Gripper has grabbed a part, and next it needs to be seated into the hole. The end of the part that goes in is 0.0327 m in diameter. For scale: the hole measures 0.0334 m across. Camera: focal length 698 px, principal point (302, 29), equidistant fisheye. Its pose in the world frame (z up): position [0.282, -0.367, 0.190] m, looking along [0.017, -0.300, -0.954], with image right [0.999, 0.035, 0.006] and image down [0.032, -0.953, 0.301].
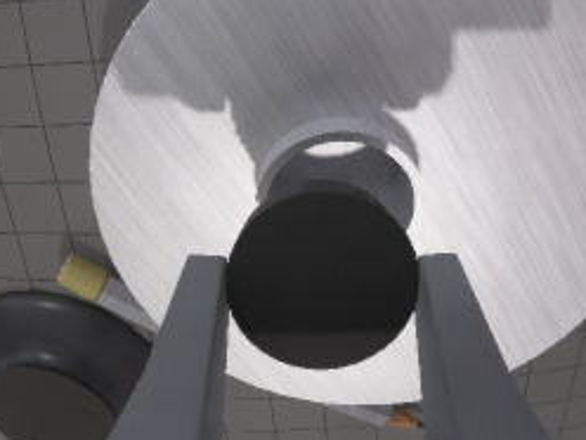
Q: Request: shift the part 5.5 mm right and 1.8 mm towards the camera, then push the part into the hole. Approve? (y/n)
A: No. Swing the part's rear end 16° away from the camera, pivoting on its leading end. Then make that move, and guide it straight in.
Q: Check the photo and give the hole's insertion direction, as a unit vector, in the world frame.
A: [0.00, 0.00, -1.00]
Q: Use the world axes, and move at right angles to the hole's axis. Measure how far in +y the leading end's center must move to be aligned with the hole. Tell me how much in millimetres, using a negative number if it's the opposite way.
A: 2.4
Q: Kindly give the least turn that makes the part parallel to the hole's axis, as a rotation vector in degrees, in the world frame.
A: [16, 0, 0]
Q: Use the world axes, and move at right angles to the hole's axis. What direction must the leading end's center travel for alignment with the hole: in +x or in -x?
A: +x
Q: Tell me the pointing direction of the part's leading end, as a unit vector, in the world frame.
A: [0.00, -0.28, -0.96]
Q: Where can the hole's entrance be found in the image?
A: (340, 207)
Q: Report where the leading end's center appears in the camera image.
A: (317, 238)
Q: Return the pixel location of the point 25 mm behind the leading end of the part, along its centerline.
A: (322, 281)
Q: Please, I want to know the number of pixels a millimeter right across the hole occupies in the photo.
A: 4.5
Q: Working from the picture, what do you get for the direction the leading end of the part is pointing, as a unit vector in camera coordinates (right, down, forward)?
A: [-0.01, -0.02, 1.00]
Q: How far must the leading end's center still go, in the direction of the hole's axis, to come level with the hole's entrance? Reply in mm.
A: 8.8 mm
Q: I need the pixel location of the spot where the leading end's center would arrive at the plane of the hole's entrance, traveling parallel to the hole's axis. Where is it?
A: (316, 216)
